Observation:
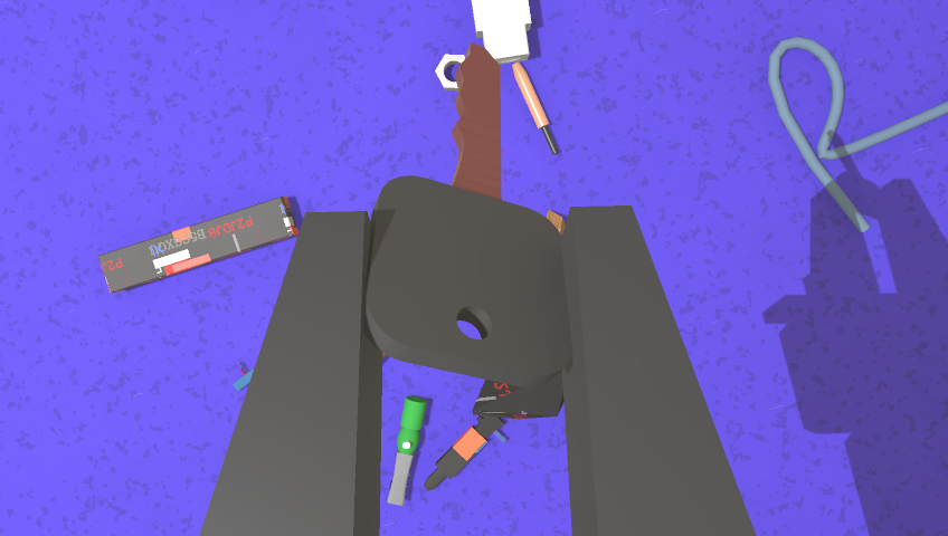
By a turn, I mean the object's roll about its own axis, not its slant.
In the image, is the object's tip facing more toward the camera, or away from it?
away
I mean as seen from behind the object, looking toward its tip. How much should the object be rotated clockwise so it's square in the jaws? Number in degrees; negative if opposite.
-23
